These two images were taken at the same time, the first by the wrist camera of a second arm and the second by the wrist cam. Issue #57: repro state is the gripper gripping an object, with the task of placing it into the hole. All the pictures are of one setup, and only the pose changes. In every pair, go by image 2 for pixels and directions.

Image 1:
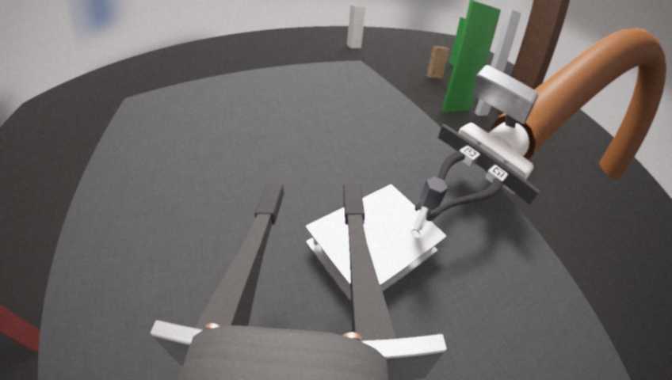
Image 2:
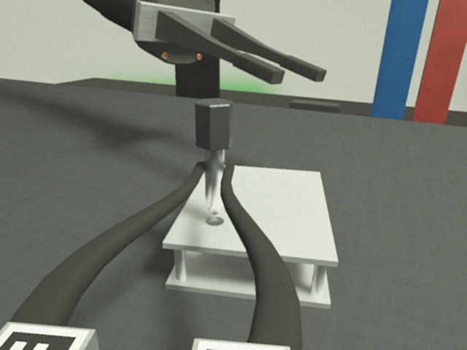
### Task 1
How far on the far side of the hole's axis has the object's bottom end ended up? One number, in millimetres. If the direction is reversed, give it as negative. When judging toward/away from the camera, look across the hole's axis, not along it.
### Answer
0.0
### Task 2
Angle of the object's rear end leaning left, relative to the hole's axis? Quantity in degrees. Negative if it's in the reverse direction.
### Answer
0
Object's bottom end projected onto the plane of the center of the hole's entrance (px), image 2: (214,221)

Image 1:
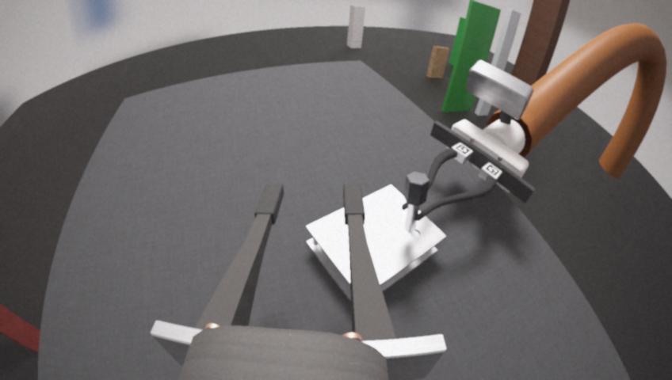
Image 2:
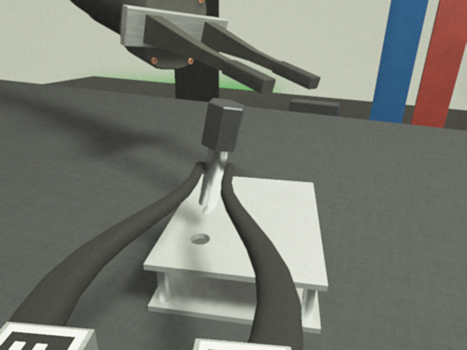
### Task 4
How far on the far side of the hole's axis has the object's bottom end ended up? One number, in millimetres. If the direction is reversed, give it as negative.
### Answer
9.7
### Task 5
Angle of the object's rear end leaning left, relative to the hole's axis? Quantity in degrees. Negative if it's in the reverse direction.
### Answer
-10
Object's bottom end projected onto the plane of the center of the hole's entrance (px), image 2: (205,226)

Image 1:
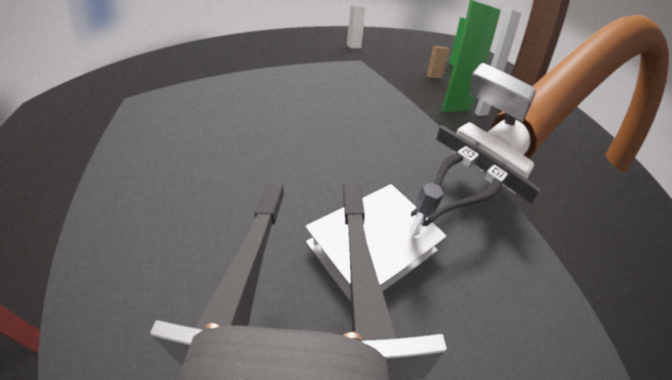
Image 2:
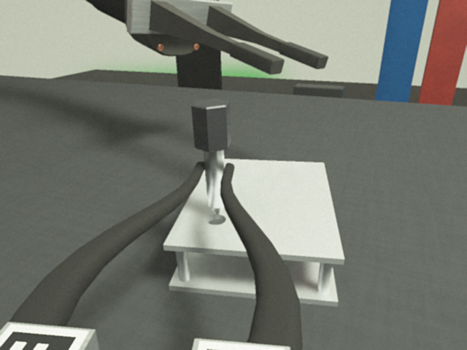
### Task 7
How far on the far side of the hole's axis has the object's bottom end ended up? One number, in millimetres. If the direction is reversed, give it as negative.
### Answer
4.1
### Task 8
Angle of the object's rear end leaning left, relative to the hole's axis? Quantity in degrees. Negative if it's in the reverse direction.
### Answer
0
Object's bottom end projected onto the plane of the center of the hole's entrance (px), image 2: (217,214)
